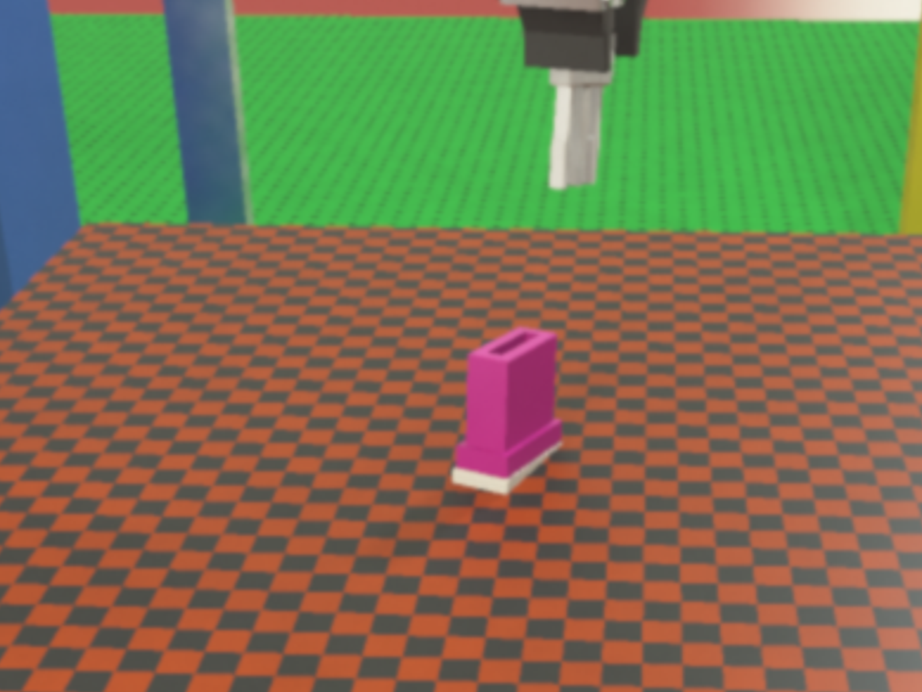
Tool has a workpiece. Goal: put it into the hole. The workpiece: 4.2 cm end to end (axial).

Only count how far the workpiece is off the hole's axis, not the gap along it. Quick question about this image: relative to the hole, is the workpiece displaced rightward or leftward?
It's displaced rightward.
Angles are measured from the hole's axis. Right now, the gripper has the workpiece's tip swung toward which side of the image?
Left
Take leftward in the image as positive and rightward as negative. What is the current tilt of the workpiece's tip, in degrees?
2°
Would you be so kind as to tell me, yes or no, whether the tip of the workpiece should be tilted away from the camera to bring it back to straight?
Yes
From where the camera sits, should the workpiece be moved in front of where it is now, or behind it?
behind
